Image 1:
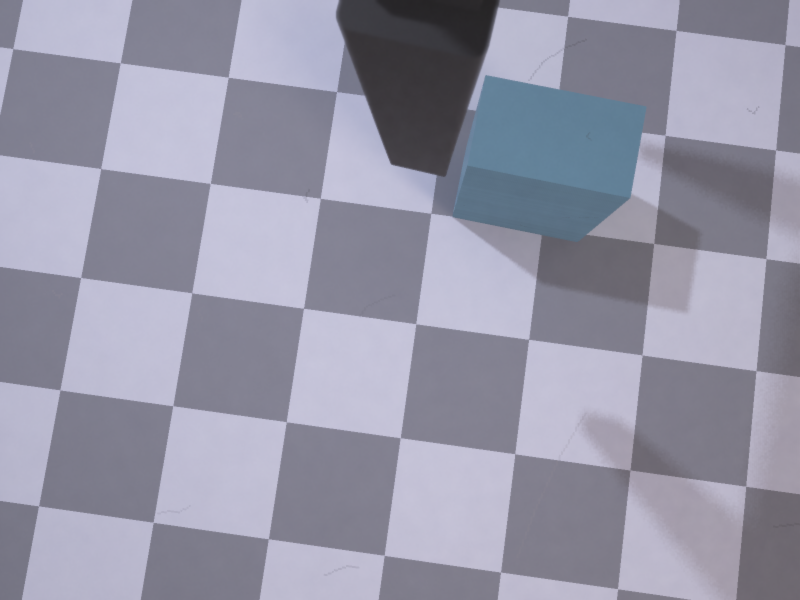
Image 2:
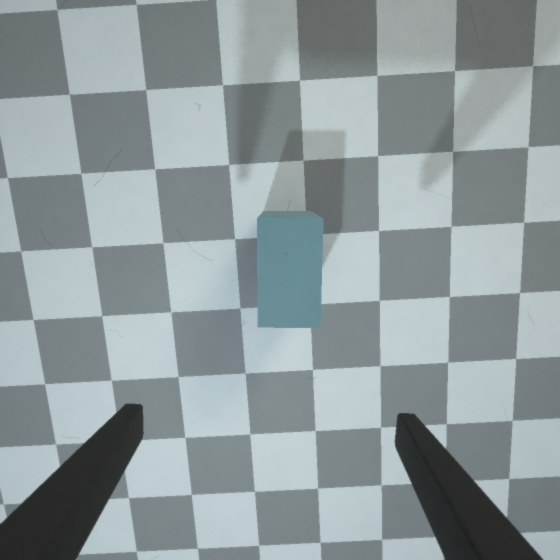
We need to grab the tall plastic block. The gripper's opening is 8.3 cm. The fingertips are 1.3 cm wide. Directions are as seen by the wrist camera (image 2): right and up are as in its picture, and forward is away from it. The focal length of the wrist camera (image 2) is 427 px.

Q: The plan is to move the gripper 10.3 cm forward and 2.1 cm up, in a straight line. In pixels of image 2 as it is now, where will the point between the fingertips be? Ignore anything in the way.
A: [274, 325]

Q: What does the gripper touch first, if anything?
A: Nothing
